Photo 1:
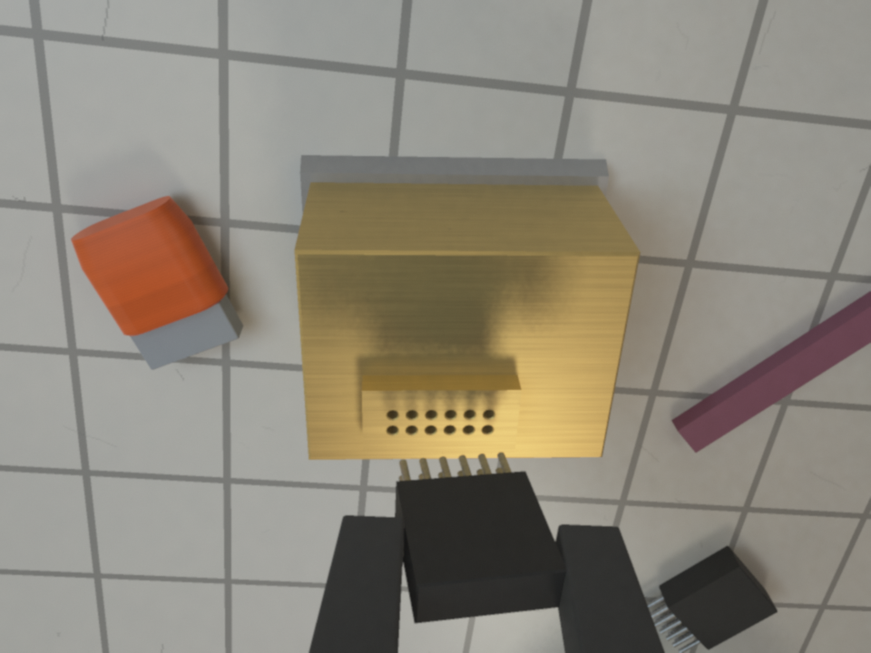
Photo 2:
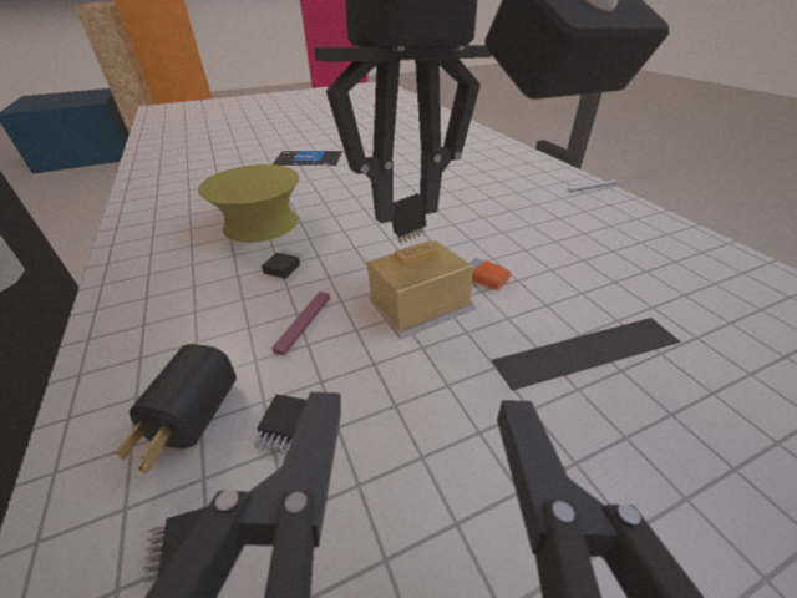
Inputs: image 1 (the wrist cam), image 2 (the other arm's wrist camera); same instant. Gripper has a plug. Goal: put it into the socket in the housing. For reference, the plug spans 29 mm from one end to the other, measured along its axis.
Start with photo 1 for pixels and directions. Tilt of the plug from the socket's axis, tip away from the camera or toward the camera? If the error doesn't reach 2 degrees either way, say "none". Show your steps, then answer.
If it were straight, the plug would be seen about 42° from end-on
It's seen about 42° from end-on
Its back end leans 42 - 42 = 0°
=> none
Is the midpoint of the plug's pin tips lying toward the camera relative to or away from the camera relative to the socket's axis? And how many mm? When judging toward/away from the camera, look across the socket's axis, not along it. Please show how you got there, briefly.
Photo 1: tip at (451, 466), socket at (440, 422)
Photo 2: tip at (411, 238), socket at (416, 250)
Let g be the gap along the axis, d the offset away from photo 1's camera, and s the offset to the right in photo 1
s ≈ 1.2 mm
In photo 1 it looks 7.8 mm out along the axis: 0.62 g + 0.78 d - 0.01 s = 7.8
In photo 2 it looks 8.0 mm out along the axis: 0.88 g + 0.38 d - 0.29 s = 8.0
Solving: g = 7.9 mm, d = 3.8 mm
=> 3.8 mm away
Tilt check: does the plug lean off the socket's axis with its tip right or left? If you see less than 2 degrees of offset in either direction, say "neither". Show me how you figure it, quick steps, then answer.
Tip at (451, 466)
20 mm back along its center line: (476, 550)
If it were straight, that would be at (460, 553)
The difference has a component of 16.2 px right
At about 6.48 px/mm, that's 16.2 / 6.48 = 2.5 mm
Its back end leans asin(2.5 / 20) = 7° that way, so its tip points left
=> Left
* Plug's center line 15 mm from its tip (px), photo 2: (408, 219)
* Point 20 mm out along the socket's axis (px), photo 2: (415, 223)
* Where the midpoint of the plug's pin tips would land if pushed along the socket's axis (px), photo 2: (411, 248)
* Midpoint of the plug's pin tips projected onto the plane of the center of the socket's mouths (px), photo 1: (448, 437)
